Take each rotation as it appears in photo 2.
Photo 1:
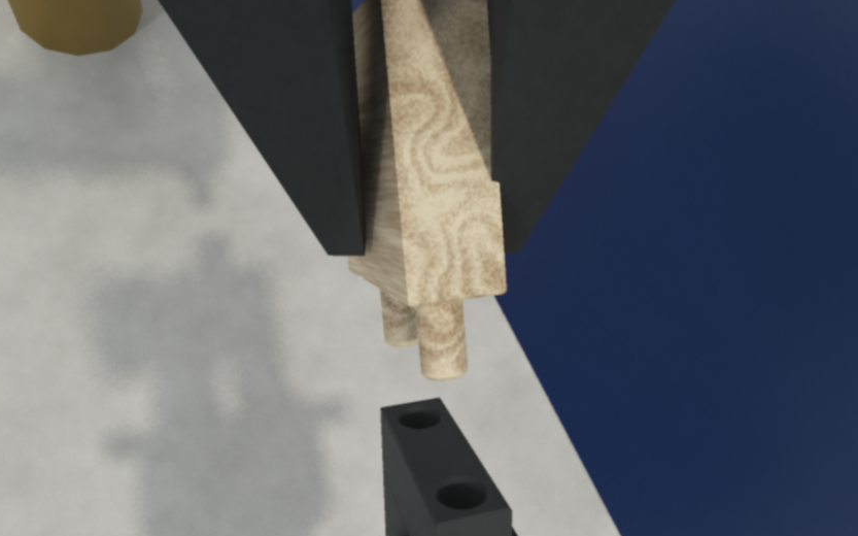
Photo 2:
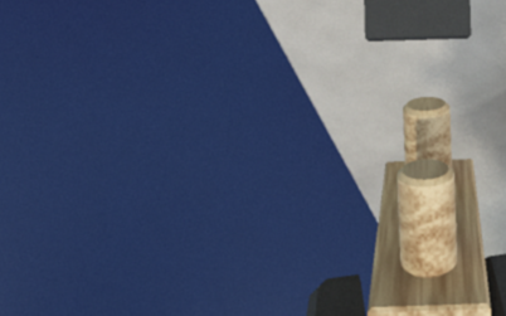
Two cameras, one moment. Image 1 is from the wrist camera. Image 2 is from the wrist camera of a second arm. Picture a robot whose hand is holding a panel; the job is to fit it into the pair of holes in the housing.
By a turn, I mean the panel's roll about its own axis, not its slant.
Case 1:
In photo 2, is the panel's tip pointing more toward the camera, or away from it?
toward

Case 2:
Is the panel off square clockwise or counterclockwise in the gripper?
clockwise
